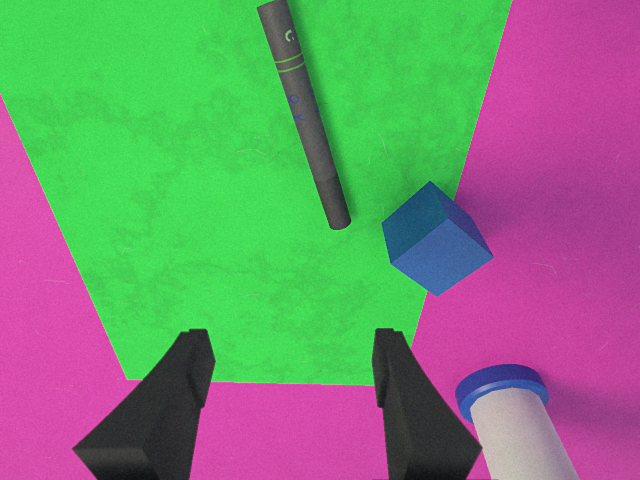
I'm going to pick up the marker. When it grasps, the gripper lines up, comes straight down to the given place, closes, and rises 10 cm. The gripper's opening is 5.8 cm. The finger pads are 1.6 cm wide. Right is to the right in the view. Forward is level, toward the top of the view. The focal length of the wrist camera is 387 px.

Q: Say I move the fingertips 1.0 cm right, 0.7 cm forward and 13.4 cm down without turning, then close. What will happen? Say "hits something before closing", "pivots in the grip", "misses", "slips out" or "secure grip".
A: slips out
